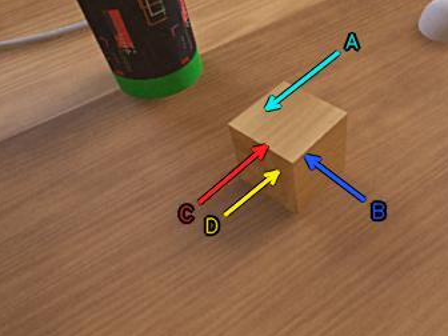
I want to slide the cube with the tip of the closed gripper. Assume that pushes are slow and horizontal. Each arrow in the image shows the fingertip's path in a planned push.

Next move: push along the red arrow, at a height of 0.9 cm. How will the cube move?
It slides, and turns clockwise by about 40° (seen from above).
